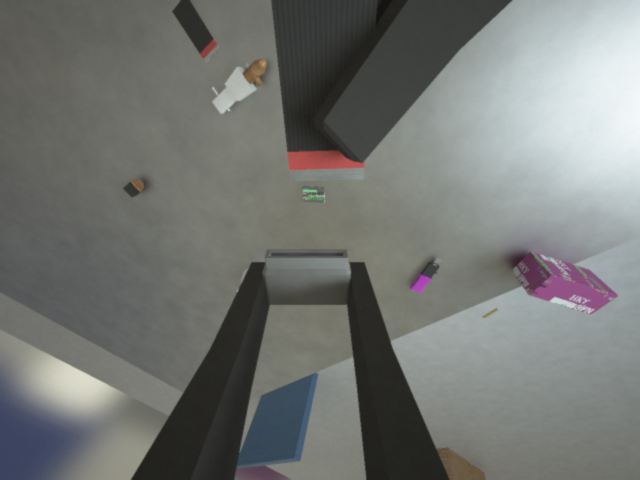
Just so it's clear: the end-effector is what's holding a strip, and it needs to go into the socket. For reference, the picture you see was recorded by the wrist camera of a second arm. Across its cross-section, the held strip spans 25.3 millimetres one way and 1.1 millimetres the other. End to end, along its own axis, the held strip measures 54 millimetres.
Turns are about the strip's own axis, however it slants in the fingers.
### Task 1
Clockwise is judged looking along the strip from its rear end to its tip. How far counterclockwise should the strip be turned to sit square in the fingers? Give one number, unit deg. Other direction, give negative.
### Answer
24

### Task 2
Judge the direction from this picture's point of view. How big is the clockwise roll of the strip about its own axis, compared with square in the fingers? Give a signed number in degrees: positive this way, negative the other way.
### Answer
24
